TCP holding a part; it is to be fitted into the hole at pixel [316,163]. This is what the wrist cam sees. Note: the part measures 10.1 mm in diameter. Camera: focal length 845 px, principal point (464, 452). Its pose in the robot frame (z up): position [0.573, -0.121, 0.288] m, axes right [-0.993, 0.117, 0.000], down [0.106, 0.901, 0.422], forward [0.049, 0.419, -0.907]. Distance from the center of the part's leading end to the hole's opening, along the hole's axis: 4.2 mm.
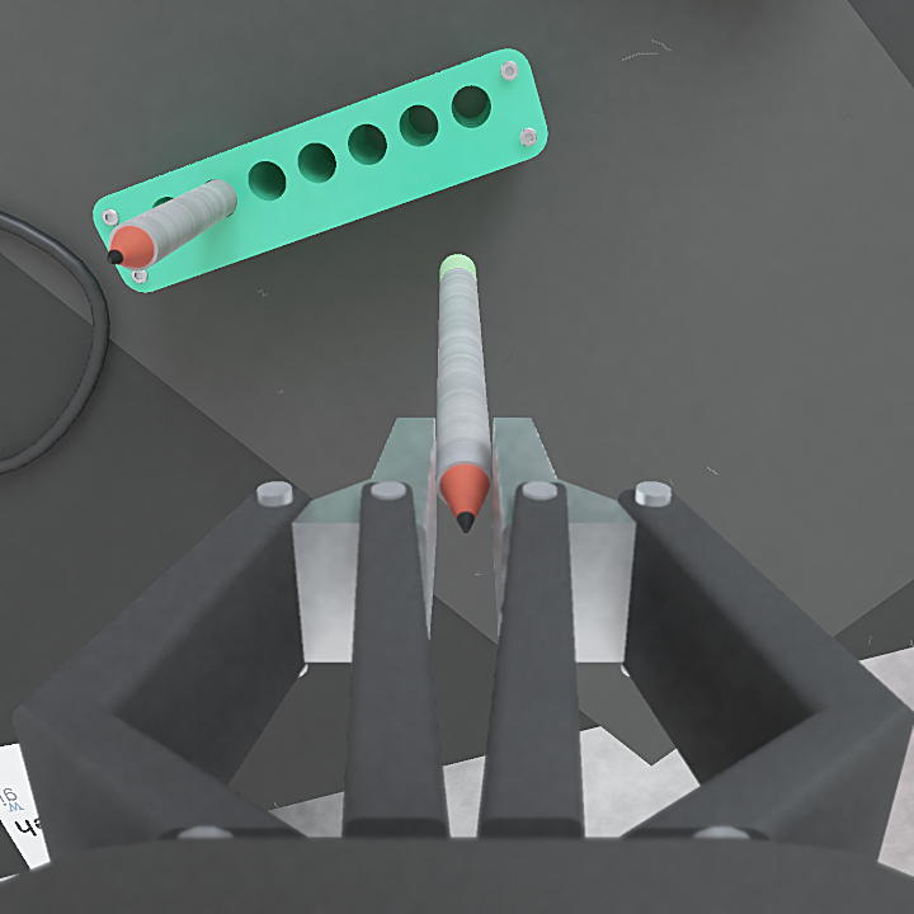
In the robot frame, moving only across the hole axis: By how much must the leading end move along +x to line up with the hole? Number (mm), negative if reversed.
34.9

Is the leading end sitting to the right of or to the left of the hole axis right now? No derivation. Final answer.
Right

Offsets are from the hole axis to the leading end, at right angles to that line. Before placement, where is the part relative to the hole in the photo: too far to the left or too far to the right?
It's too far to the right.

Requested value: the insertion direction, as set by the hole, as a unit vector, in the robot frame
[0.00, 0.00, -1.00]

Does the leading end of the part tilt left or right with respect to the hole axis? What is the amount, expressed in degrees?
1.0 deg left

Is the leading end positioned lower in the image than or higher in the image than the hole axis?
Lower

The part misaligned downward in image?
Yes

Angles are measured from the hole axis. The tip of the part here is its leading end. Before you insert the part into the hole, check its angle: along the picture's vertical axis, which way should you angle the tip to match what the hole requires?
Down

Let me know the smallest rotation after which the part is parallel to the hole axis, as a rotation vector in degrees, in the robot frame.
[7, 0, 0]

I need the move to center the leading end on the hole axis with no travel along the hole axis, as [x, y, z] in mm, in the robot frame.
[34.9, -32.8, 0.0]
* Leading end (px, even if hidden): (457, 270)
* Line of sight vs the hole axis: 11.2 deg
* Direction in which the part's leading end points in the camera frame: [-0.02, -0.52, 0.85]
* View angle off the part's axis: 19.2 deg
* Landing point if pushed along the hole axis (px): (457, 267)
